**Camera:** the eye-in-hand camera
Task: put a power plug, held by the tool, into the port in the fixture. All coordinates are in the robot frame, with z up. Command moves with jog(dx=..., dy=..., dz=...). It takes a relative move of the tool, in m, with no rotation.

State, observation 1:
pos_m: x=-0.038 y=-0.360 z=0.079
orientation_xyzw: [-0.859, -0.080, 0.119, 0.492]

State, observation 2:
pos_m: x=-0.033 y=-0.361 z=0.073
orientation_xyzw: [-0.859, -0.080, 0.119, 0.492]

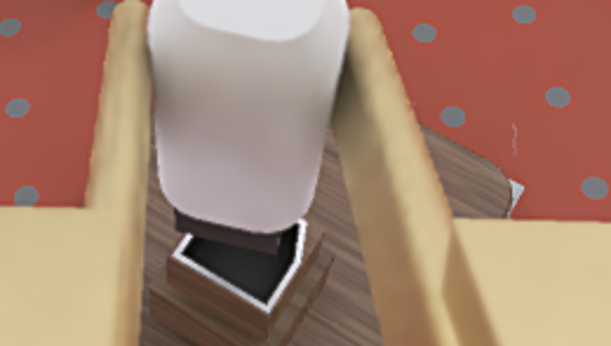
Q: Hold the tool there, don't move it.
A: jog(dx=0.000, dy=0.000, dz=0.000)
